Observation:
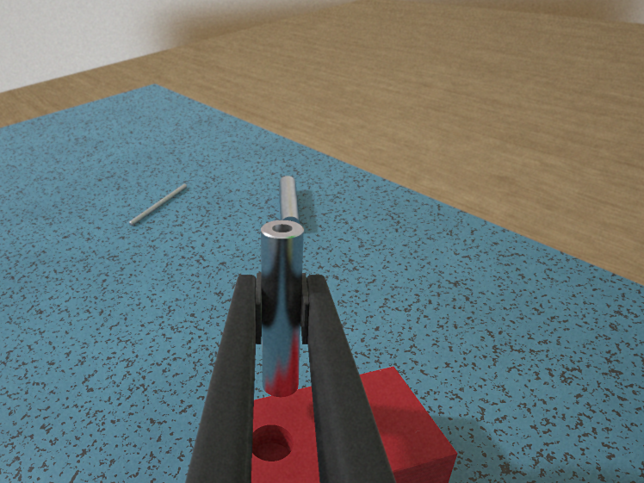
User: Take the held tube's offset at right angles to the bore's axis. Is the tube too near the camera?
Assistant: No

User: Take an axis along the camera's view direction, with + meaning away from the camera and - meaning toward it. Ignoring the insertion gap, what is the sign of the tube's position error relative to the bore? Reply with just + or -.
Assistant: +

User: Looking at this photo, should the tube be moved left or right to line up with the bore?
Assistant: It should be moved left.

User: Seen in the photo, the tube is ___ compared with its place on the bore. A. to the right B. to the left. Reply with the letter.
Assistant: A

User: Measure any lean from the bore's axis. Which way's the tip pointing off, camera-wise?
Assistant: Toward the camera.

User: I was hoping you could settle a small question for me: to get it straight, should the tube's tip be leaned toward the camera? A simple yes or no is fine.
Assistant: No

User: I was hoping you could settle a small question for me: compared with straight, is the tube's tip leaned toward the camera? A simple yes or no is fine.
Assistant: Yes
